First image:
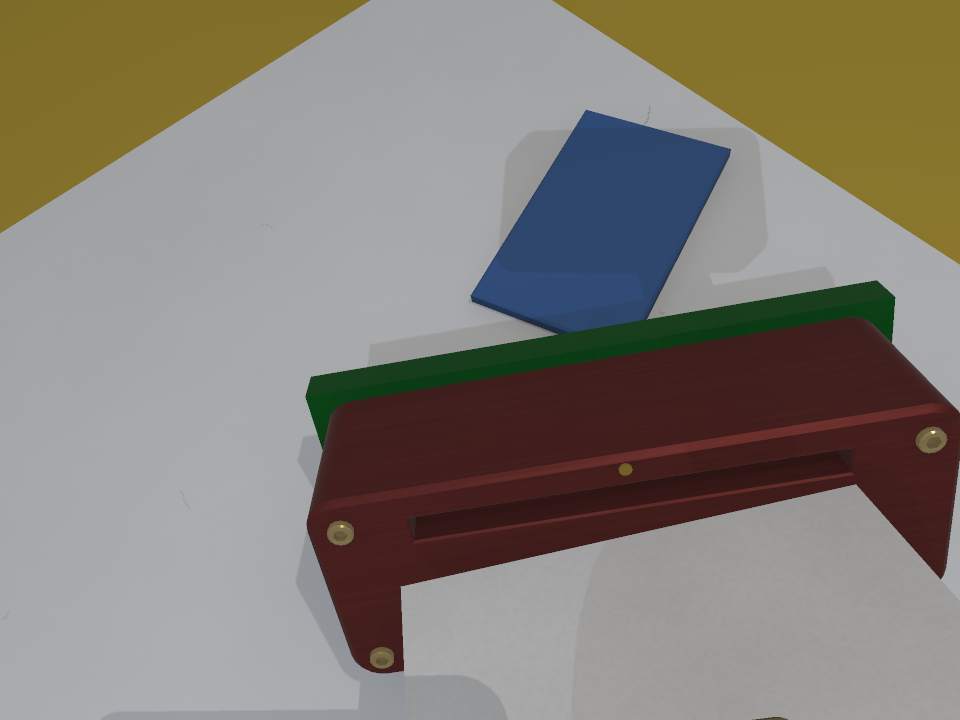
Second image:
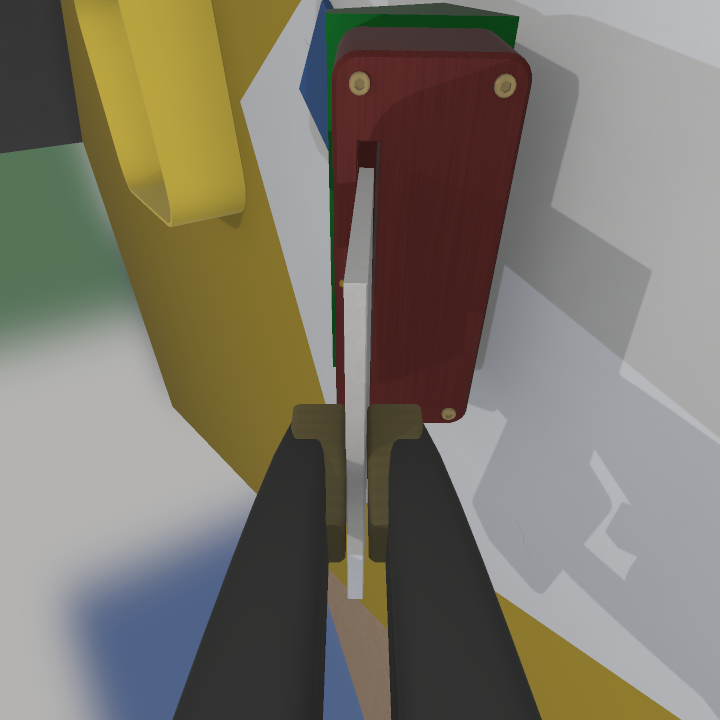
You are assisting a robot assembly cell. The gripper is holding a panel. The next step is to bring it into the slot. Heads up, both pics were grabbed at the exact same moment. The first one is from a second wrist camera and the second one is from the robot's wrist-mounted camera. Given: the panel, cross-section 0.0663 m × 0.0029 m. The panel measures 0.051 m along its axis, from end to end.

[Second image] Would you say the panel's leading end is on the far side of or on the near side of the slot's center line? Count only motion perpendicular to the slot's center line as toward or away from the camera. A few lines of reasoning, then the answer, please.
The second image: leading end at (365, 312), slot at (365, 283)
The first image: leading end at (629, 542), slot at (628, 496)
Let g be the gap along the axis, d the offset away from the second image's camera, and s the offset to the right in the second image
s ≈ -0.1 mm
In the second image it looks 6.7 mm out along the axis: 0.52 g + 0.85 d = 6.7
In the first image it looks 6.2 mm out along the axis: 0.64 g - 0.09 d + 0.76 s = 6.2
Solving: g = 10.1 mm, d = 1.7 mm
Final answer: far side

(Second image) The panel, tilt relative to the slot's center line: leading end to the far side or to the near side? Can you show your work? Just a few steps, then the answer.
Leading end at (365, 312)
50 mm back along its center line: (355, 470)
If it were straight, that would be at (365, 488)
The difference has a component of 17.1 px to the near side
At about 3.95 px/mm, that's 17.1 / 3.95 = 4.3 mm
Its back end leans asin(4.3 / 50) = 5° that way, so its leading end points to the far side
Final answer: far side

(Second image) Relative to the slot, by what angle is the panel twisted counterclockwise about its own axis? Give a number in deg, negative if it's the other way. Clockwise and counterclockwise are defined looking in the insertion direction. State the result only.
+1

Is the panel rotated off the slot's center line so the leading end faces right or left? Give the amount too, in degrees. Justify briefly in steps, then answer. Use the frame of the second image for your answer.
Leading end at (365, 312)
50 mm back along its center line: (355, 470)
If it were straight, that would be at (365, 488)
The difference has a component of 9.5 px left
At about 6.29 px/mm, that's 9.5 / 6.29 = 1.5 mm
Its back end leans asin(1.5 / 50) = 2° that way, so its leading end points right
Final answer: right, 2°
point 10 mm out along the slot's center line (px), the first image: (641, 540)
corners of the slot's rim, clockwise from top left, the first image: (408, 519), (853, 449), (852, 473), (414, 541)
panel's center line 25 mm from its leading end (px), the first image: (687, 678)
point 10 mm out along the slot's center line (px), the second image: (365, 305)
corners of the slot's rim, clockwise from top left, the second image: (357, 141), (380, 142), (370, 385), (354, 384)
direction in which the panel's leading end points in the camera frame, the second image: [0.04, -0.56, 0.83]
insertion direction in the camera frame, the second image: [0.01, -0.63, 0.78]
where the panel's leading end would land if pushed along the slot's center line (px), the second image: (364, 289)
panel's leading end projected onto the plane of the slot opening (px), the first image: (617, 498)
